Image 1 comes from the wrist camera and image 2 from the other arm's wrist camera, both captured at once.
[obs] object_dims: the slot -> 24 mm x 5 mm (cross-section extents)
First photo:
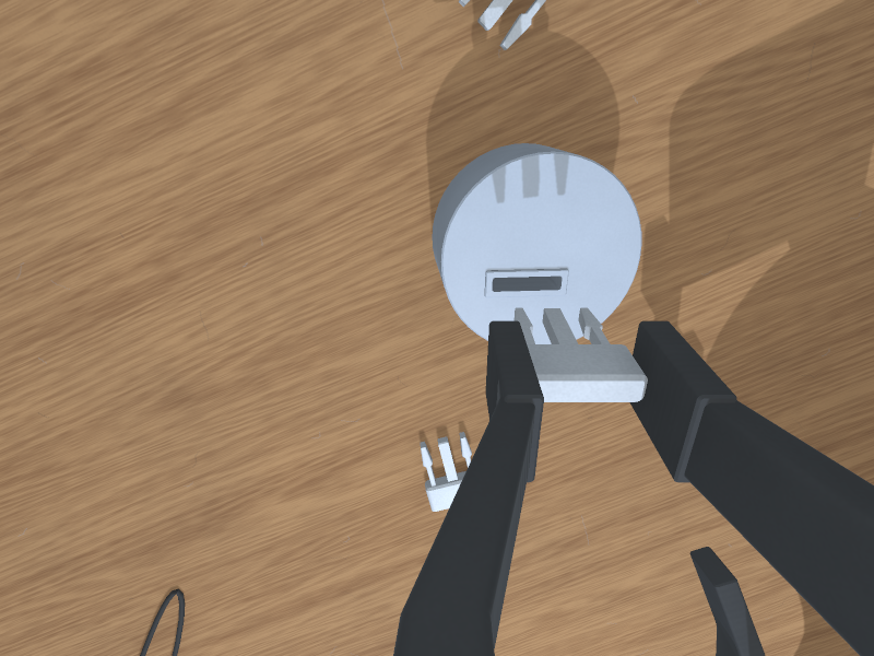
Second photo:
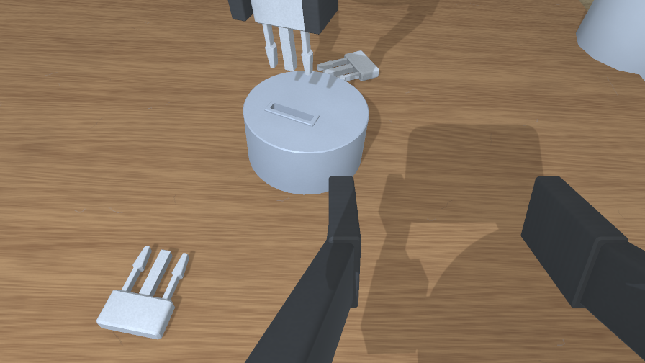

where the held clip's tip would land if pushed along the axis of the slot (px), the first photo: [526, 283]

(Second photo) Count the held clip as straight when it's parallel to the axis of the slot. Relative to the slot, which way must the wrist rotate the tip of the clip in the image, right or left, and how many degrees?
Left, 7 degrees

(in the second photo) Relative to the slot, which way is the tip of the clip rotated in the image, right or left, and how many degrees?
Right, 7 degrees
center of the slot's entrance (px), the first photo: [527, 283]
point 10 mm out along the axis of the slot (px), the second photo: [291, 96]

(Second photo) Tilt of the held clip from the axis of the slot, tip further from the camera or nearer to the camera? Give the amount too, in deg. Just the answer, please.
0°
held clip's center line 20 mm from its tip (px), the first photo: [566, 349]
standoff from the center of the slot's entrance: 27 mm
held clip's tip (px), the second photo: [291, 68]
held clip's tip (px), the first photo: [550, 314]
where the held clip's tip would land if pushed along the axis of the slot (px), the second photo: [291, 111]
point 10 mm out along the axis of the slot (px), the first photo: [535, 294]
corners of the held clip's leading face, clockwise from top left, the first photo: [515, 307], [588, 307], [586, 321], [513, 321]
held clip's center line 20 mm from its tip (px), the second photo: [286, 30]
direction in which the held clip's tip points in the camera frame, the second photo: [0.05, 0.63, 0.78]
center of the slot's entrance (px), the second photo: [291, 111]
